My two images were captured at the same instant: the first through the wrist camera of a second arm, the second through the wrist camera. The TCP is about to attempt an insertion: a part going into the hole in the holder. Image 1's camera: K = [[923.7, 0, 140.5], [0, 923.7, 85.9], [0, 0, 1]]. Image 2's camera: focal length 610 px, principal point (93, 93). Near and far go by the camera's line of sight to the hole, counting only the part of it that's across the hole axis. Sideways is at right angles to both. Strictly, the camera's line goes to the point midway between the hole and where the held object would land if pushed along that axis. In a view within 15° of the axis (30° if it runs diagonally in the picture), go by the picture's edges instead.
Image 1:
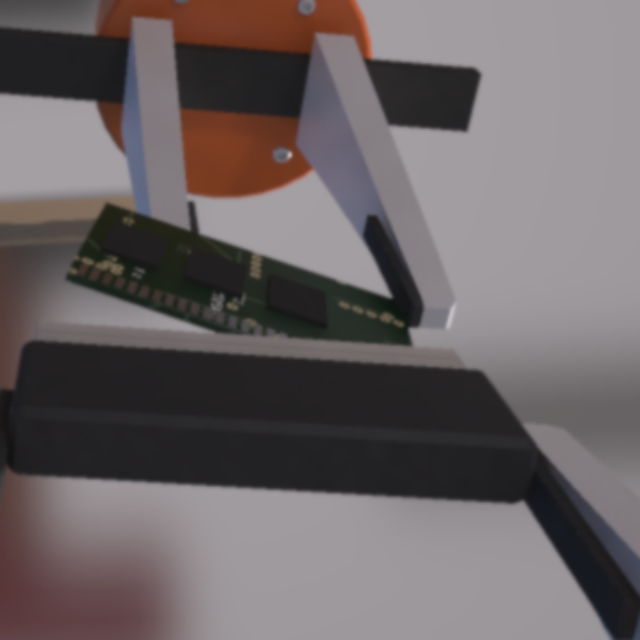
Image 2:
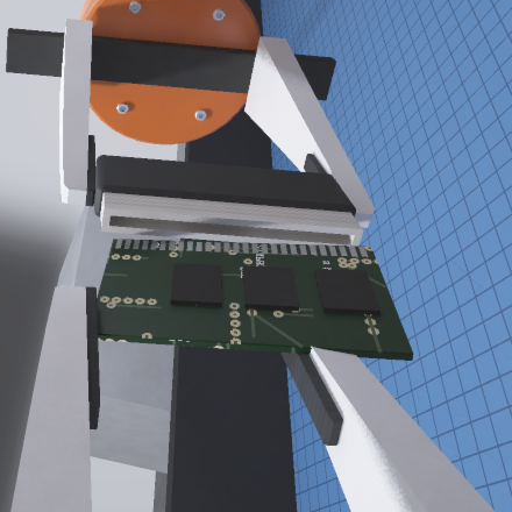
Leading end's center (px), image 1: (242, 337)
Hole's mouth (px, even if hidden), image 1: (246, 355)
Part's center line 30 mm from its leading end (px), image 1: (250, 256)
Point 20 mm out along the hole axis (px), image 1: (228, 291)
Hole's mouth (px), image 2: (232, 230)
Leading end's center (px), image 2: (236, 245)
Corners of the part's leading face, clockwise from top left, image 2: (116, 238), (367, 245), (366, 252), (117, 244)
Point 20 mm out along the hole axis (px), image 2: (253, 289)
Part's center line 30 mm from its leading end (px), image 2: (241, 342)
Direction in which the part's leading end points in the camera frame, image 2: [0.19, -0.35, 0.92]
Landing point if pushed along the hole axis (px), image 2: (231, 231)
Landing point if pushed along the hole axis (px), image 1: (247, 356)

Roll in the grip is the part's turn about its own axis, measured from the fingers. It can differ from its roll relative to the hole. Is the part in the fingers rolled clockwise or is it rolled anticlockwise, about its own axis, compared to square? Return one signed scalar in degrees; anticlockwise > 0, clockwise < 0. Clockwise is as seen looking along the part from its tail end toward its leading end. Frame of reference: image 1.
+10.9

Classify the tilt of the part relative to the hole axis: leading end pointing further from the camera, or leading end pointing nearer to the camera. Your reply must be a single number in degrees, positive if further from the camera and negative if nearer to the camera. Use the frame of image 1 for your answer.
-3.7

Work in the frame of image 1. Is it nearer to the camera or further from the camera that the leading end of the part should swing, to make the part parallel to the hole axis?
Further

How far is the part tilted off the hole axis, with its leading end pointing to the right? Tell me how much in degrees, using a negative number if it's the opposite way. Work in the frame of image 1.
-10.3

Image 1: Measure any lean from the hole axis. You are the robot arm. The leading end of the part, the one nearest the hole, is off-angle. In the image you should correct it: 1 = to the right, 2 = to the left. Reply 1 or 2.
1

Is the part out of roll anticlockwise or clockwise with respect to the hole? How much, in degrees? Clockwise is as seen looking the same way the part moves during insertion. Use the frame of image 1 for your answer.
Anticlockwise, 10.9°
